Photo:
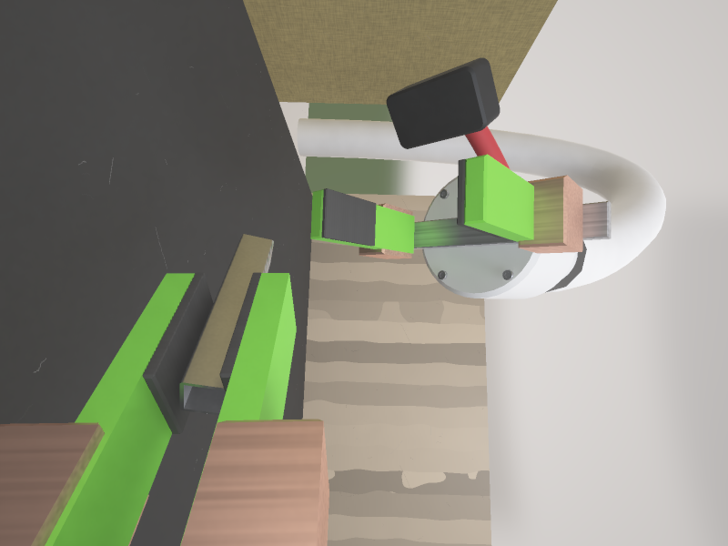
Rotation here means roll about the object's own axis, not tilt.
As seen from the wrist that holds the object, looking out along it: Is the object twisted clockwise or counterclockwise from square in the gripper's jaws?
clockwise
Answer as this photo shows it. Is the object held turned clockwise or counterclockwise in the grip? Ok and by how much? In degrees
15° clockwise
